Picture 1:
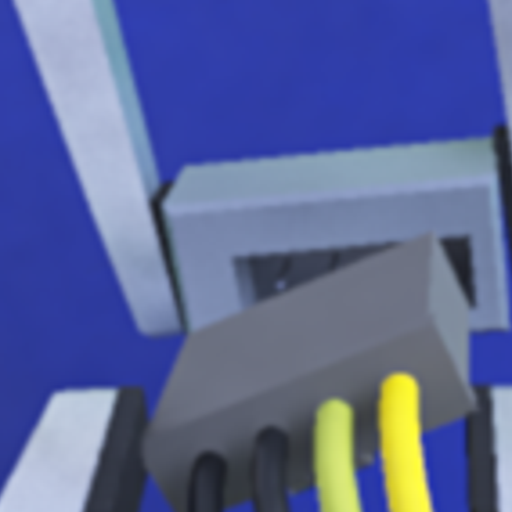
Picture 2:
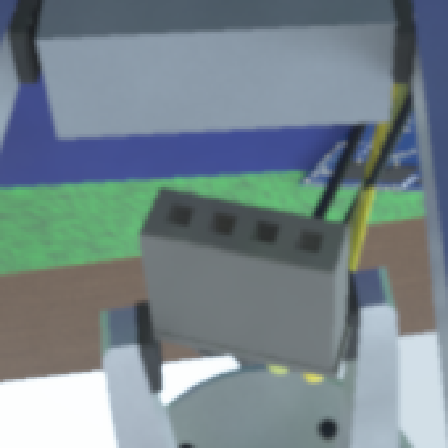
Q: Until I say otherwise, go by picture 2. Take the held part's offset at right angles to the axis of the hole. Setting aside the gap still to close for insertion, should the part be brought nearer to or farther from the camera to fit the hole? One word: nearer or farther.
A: farther
